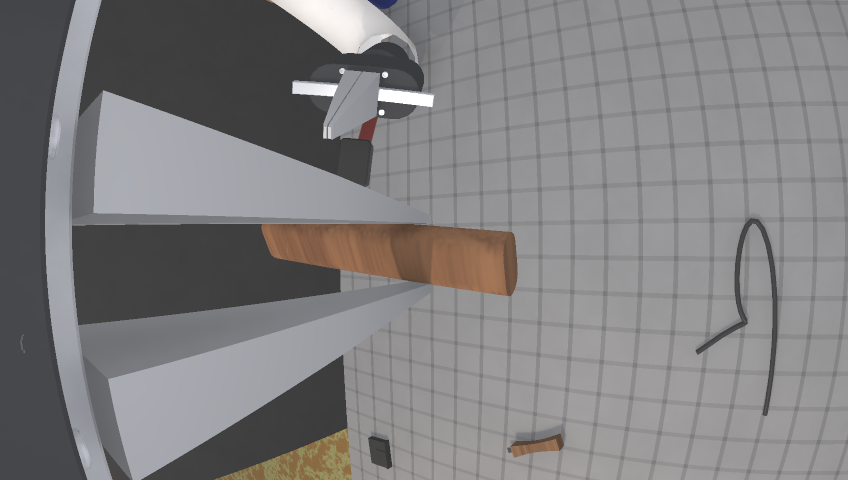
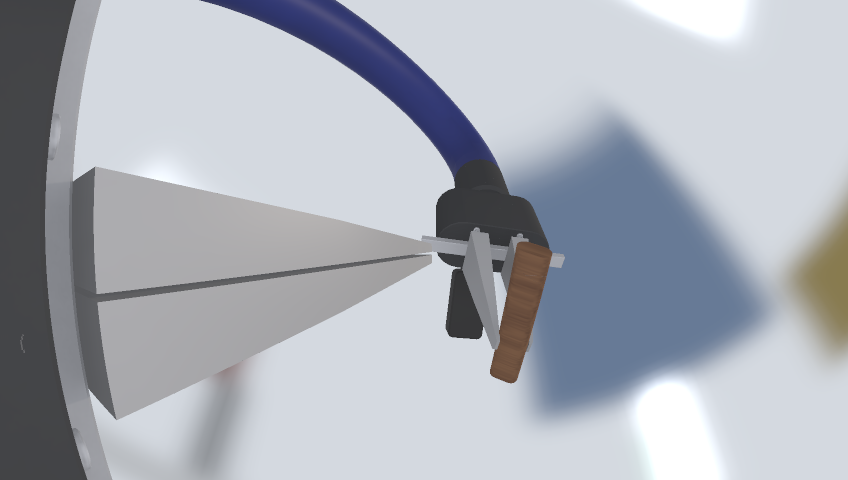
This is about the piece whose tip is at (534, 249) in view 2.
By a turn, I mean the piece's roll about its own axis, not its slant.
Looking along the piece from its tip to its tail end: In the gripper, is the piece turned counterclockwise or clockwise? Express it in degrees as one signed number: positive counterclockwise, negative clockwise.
-28
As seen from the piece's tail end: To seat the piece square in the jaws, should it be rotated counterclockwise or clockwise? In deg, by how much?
Clockwise, 28 deg
